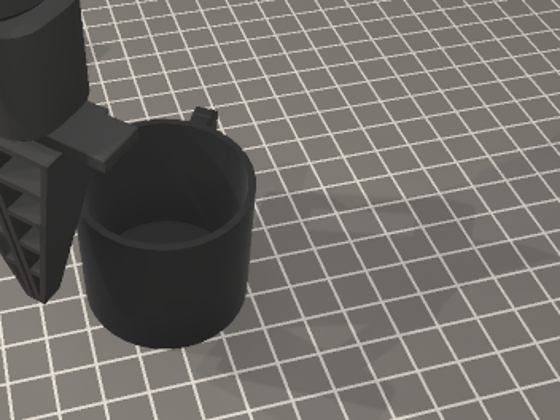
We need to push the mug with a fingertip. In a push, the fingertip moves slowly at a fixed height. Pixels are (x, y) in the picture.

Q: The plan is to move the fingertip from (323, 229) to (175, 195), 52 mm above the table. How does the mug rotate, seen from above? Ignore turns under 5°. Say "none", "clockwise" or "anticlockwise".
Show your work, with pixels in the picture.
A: In the picture, it goes mostly left.
The center of mass is at (169, 234). Projected to the push's height, it's at (168, 206).
The push's line passes above the center of mass.
Pushing left, above the center of mass, turns it counterclockwise.
Answer: anticlockwise
